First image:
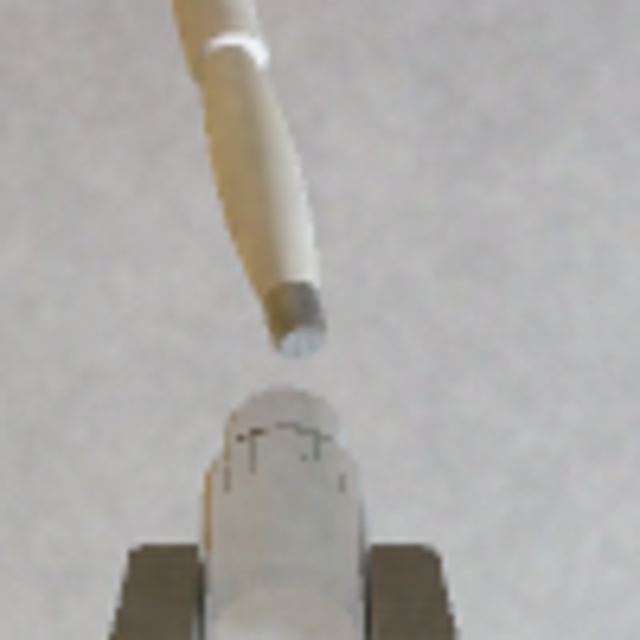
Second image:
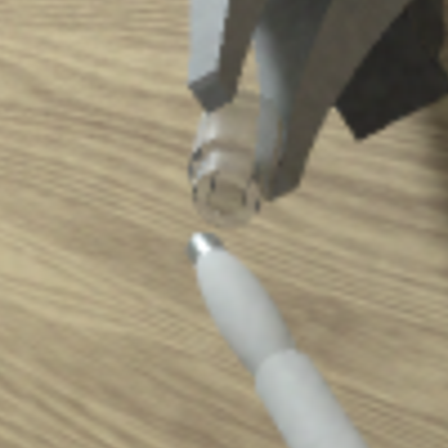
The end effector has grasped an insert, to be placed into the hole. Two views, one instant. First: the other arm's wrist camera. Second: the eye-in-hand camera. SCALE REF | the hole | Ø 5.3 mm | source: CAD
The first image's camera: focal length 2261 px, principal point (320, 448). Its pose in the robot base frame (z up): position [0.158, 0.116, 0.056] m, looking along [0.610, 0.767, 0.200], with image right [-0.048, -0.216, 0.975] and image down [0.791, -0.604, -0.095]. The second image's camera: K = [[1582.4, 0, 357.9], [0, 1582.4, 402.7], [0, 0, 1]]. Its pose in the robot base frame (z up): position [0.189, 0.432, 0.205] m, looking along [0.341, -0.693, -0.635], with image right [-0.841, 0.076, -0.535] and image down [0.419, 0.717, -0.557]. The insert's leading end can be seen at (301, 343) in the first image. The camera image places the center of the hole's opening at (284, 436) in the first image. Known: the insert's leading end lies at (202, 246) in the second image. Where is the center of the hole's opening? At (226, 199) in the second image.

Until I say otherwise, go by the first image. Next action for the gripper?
Swing the insert's tail end 12.0 degrees right and 20.8 degrees farther from the camera, pivoting on its tip. Shift the insert 1 mm left and 1 mm closer to the camera. Then push it straight in.
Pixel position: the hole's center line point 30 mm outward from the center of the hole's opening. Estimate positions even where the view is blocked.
(285, 235)
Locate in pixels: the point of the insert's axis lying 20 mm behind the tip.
(254, 163)
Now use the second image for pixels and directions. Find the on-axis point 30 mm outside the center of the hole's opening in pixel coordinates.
(201, 315)
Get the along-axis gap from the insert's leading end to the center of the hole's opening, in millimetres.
14
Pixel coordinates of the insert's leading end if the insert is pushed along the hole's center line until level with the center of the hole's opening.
(214, 194)
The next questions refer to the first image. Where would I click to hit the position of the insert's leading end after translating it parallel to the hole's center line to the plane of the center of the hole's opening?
(302, 446)
